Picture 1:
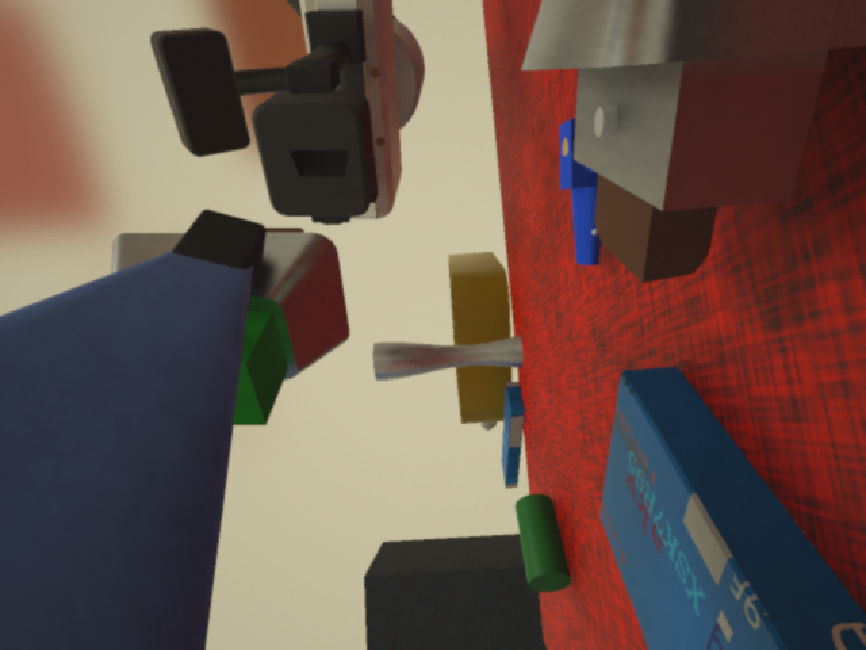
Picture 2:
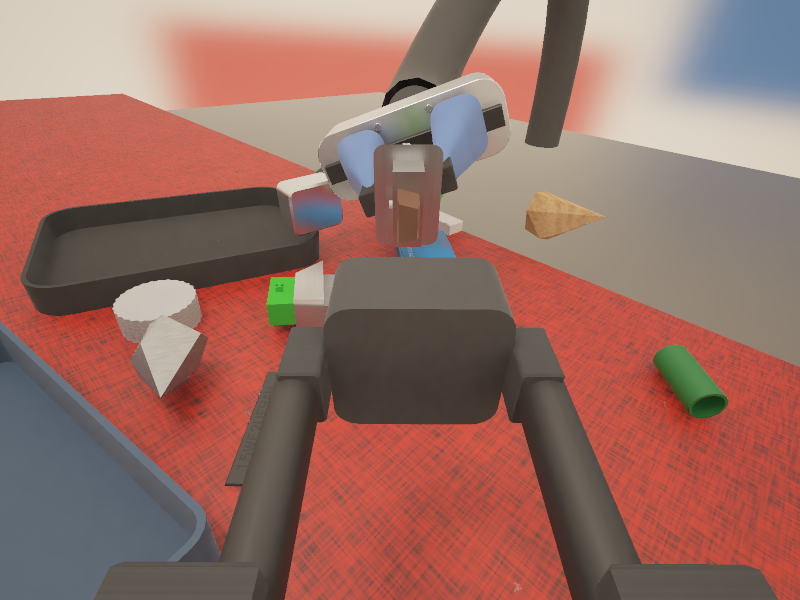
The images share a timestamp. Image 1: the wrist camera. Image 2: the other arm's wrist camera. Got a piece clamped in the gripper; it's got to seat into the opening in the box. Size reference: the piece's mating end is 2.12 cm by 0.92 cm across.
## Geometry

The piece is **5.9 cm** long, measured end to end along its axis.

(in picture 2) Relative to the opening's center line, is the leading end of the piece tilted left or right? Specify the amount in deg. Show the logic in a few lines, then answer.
Leading end at (408, 224)
50 mm back along its center line: (407, 179)
If it were straight, that would be at (406, 179)
The difference has a component of 0.9 px right
At about 1.95 px/mm, that's 0.9 / 1.95 = 0.5 mm
Its back end leans asin(0.5 / 50) = 1° that way, so its leading end points left
Answer: 1° left
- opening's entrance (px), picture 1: (320, 164)
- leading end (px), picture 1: (271, 240)
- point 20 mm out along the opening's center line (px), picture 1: (308, 183)
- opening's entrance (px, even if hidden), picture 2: (413, 322)
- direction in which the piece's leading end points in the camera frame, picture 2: [-0.01, 0.60, -0.80]
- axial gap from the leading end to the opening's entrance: 63.0 mm
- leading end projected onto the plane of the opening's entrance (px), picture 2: (412, 322)
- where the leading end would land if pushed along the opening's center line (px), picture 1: (321, 164)
